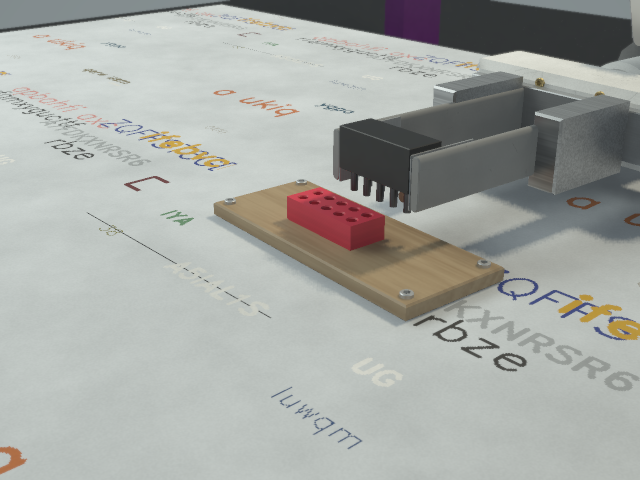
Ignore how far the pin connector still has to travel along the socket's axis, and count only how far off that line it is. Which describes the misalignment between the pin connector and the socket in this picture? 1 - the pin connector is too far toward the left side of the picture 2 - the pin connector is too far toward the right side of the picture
2
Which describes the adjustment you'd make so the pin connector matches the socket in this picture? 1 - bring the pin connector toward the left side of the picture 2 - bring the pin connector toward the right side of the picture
1
